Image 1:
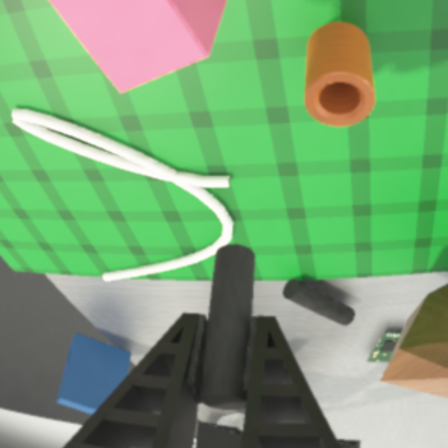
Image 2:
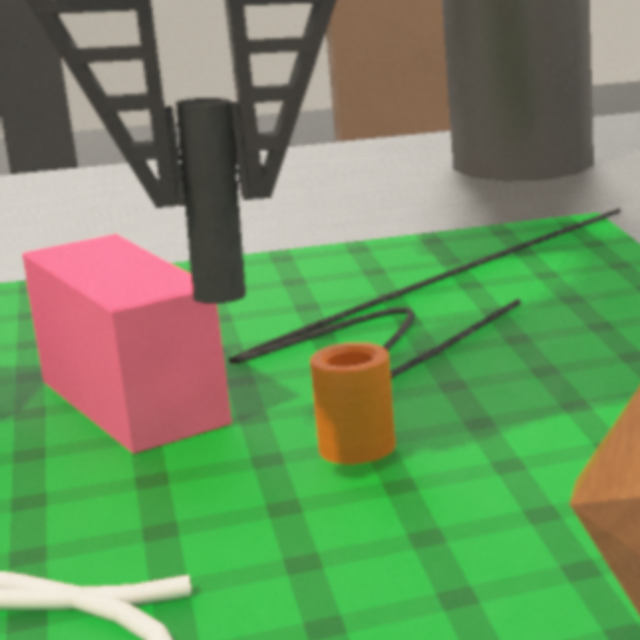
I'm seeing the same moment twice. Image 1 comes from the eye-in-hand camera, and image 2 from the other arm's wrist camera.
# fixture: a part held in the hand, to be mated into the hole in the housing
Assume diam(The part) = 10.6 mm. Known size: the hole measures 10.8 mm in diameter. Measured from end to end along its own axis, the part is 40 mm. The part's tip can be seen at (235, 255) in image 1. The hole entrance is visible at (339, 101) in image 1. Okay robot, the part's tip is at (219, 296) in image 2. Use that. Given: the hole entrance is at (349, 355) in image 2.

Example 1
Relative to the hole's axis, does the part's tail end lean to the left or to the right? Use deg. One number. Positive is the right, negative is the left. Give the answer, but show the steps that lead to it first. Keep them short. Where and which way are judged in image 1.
Leading end at (235, 255)
30 mm back along its center line: (227, 361)
If it were straight, that would be at (223, 362)
The difference has a component of 4.2 px to the right
At about 4.38 px/mm, that's 4.2 / 4.38 = 1.0 mm
Its tail end leans asin(1.0 / 30) = 2° that way, so its leading end points to the left
Answer: 2
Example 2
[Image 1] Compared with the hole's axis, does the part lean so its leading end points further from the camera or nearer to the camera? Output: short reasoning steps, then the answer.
Leading end at (235, 255)
30 mm back along its center line: (227, 361)
If it were straight, that would be at (223, 362)
The difference has a component of 1.8 px nearer to the camera
At about 1.55 px/mm, that's 1.8 / 1.55 = 1.2 mm
Its tail end leans asin(1.2 / 30) = 2° that way, so its leading end points further from the camera
Answer: further
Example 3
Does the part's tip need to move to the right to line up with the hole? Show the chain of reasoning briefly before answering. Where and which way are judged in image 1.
Leading end at (235, 255), hole at (339, 101)
Gap along the axis ≈ 28.0 mm
Pushed straight in, it lands at (246, 175)
Its miss has a component of 88.0 px to the left
Scale that way ≈ 3.65 px/mm
Offset = 88.0 / 3.65 = 24.1 mm
Answer: yes
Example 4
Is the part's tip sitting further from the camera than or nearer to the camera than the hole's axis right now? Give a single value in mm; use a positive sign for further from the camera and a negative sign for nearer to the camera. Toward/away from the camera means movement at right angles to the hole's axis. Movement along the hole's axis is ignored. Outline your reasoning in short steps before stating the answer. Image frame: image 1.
Image 1: leading end at (235, 255), hole at (339, 101)
Image 2: leading end at (219, 296), hole at (349, 355)
Let g be the gap along the axis, d the offset away from image 1's camera, and s the offset to the right in image 1
s ≈ -24.1 mm
In image 1 it looks 39.0 mm out along the axis: 0.64 g + 0.76 d + 0.11 s = 39.0
In image 2 it looks 14.7 mm out along the axis: 0.93 g - 0.37 d - 0.01 s = 14.7
Solving: g = 28.0 mm, d = 31.2 mm
Answer: 31.2
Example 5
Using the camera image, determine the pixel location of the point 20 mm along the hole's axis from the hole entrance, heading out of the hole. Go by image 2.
(342, 276)
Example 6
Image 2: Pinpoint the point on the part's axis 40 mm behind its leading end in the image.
(203, 103)
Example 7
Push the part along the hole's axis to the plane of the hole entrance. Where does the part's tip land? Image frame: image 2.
(234, 419)
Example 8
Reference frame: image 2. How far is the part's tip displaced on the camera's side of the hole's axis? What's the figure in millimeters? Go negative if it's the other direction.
29.6
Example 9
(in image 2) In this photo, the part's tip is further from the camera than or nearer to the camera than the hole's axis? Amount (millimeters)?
nearer, 29.6 mm
